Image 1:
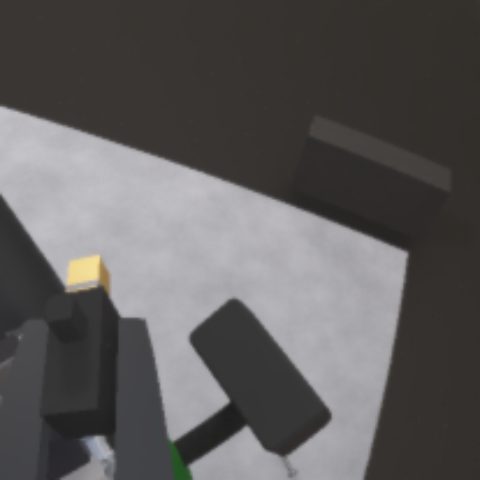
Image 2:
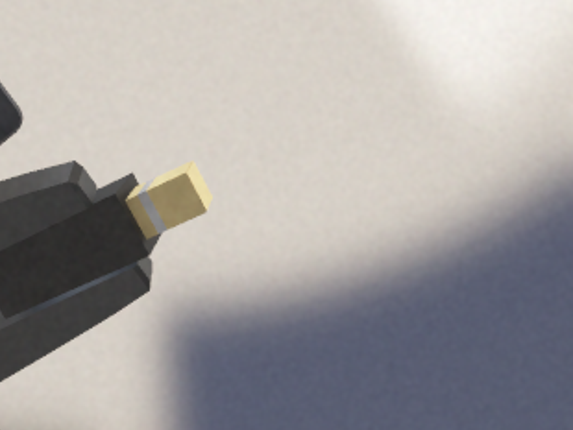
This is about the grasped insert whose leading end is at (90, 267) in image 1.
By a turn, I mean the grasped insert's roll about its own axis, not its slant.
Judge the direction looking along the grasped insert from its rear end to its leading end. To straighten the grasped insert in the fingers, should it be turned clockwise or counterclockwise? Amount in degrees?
clockwise, 16°

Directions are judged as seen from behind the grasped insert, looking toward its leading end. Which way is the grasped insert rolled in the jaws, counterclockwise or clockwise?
counterclockwise
